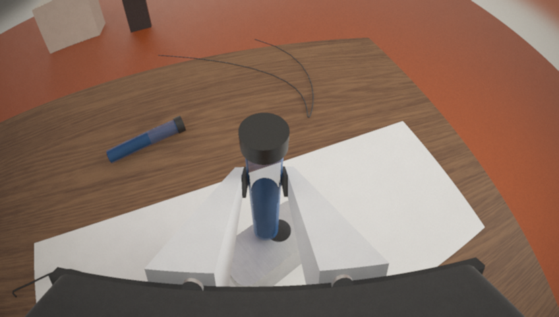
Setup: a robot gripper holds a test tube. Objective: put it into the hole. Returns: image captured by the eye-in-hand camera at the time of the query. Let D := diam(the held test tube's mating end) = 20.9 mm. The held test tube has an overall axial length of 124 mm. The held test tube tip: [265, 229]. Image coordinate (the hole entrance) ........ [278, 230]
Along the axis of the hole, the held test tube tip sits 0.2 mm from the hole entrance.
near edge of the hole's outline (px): [278, 242]
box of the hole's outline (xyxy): [266, 219, 291, 242]
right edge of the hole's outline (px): [291, 230]
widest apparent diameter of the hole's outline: 25 px
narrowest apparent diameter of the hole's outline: 23 px
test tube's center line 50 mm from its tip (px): [265, 202]
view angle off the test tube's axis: 22 deg
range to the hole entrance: 24.0 cm
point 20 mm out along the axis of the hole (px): [279, 220]
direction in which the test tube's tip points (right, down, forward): [-0.03, 0.60, 0.80]
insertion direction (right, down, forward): [-0.03, 0.60, 0.80]
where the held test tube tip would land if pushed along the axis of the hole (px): [265, 229]

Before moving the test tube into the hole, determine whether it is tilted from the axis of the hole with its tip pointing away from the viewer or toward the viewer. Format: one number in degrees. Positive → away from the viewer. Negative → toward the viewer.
0

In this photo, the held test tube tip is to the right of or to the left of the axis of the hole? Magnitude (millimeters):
left, 11.1 mm
